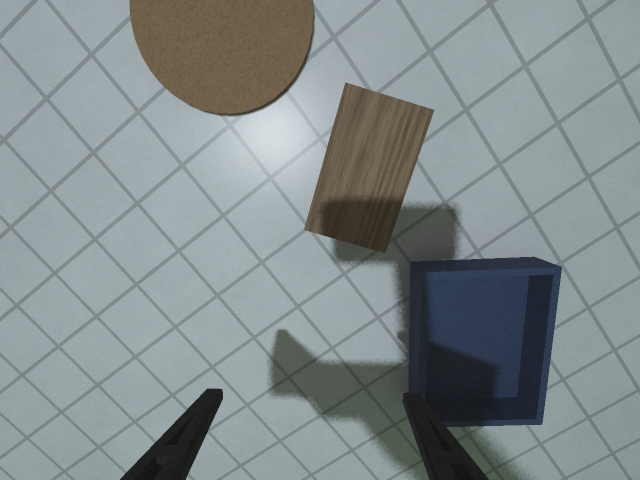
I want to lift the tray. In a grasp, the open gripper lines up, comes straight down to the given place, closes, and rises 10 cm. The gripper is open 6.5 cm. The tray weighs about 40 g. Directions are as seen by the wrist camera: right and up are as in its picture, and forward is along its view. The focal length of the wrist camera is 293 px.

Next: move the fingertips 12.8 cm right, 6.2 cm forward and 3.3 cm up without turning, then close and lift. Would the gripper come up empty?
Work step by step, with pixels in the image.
Open fingertips: (481, 279) and (595, 281)
Their height above the table: 0.8 cm
Way in: clear.
The fingers overlap it by 1.3 cm from their tips.
Width at the pads: 0.3 cm
Once gripped, the pads press on it head-on.
Weight: about 40 g
Center of mass: (473, 339), 5.0 cm horizontally from the middle of where it's gripped
The pads can hold that.
Answer: No.

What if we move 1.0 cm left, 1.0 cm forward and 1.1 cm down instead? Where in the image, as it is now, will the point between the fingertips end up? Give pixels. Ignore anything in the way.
(288, 410)

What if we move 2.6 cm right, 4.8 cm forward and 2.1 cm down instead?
(364, 387)

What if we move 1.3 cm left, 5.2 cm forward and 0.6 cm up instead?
(291, 333)

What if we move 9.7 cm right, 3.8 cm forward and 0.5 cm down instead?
(512, 363)

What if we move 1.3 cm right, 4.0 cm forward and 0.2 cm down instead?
(339, 355)

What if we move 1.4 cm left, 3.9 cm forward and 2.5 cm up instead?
(287, 303)

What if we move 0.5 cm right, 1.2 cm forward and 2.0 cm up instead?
(325, 328)
